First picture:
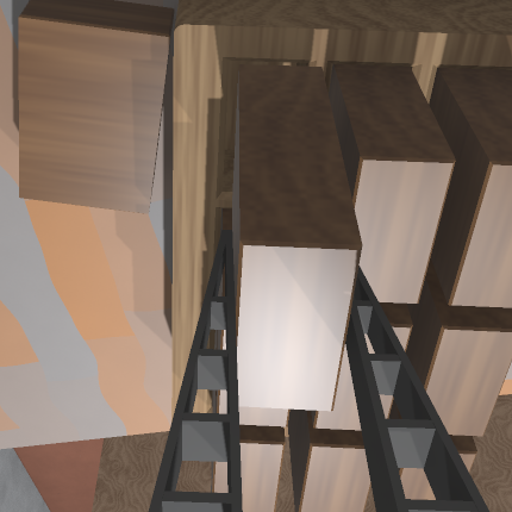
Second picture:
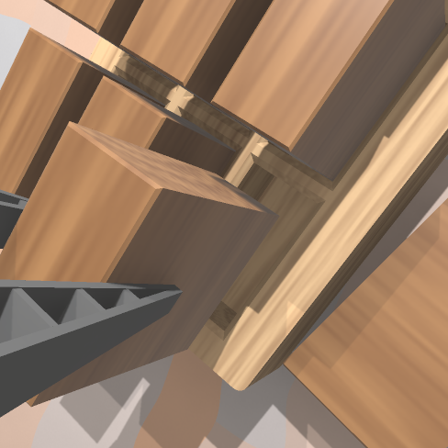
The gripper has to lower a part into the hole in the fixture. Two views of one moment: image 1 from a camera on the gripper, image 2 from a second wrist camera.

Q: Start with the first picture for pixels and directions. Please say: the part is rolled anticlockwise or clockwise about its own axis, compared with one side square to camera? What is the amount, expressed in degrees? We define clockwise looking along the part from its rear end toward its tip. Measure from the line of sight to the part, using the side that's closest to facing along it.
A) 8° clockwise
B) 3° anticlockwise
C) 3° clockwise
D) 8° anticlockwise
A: A
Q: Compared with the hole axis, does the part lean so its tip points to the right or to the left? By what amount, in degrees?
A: 1° right
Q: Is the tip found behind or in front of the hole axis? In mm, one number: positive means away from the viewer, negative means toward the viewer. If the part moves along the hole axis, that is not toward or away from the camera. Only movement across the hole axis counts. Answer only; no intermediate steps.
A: -7
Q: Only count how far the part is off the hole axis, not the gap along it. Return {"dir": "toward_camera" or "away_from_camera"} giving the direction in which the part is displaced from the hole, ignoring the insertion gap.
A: {"dir": "toward_camera"}
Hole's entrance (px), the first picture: (263, 134)
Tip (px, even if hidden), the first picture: (274, 137)
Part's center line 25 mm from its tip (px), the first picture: (278, 191)
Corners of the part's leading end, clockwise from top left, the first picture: (241, 65), (319, 67), (303, 202), (234, 199)
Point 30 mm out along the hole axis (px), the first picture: (268, 195)
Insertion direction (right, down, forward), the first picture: [0.04, -0.52, 0.85]
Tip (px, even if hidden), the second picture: (202, 263)
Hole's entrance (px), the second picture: (236, 247)
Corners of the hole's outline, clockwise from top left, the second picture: (251, 161), (315, 202), (221, 331), (168, 287)
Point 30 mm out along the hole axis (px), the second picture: (196, 245)
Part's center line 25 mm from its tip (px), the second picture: (164, 264)
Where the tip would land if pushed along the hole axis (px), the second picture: (218, 262)
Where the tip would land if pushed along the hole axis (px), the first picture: (271, 114)
